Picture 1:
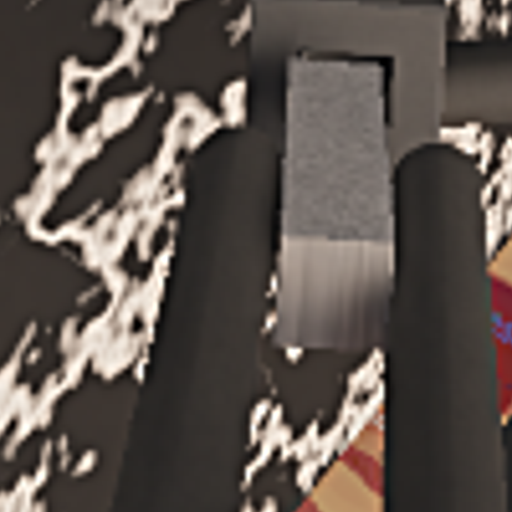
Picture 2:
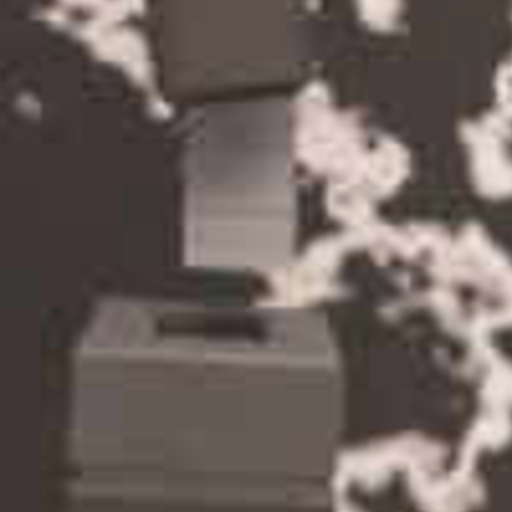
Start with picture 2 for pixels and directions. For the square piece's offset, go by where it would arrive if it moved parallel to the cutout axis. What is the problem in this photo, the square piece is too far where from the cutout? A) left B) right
B
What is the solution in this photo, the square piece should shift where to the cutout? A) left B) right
A
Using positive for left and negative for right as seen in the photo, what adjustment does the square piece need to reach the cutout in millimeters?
+1.9 mm
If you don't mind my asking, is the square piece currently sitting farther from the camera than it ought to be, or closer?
farther
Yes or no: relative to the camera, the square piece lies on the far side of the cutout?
Yes
